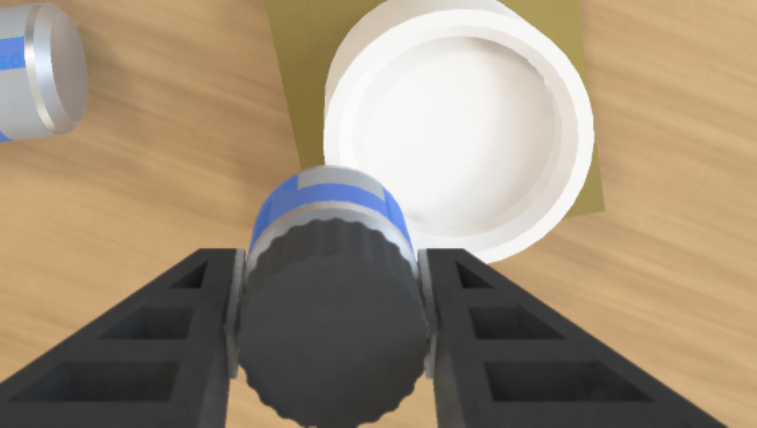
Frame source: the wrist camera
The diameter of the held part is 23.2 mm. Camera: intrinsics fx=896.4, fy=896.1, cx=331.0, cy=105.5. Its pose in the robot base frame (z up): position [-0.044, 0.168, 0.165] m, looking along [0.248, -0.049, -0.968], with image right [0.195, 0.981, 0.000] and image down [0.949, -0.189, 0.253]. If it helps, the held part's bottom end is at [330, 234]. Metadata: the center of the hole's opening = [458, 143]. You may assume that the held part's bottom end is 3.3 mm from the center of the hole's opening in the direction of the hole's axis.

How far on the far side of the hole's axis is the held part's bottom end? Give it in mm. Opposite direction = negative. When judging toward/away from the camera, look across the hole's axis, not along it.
9.3

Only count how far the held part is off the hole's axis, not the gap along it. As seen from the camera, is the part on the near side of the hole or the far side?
far

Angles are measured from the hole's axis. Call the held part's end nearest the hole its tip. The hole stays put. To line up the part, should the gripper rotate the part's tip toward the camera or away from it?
Rotate the tip 2° toward the camera.

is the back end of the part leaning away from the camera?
no

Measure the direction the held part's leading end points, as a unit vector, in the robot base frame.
[0.03, -0.02, -1.00]

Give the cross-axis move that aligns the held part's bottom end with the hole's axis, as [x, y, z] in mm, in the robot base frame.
[-9.4, 21.8, 0.0]

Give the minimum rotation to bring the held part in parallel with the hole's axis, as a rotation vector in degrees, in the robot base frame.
[1, 2, 0]

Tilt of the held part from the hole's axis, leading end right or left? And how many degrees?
Left, 1 degree
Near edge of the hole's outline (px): [440, 40]
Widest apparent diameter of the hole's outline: 214 px
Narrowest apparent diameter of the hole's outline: 201 px
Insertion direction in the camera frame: [0.00, -0.25, 0.97]
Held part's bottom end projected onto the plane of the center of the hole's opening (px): [330, 225]
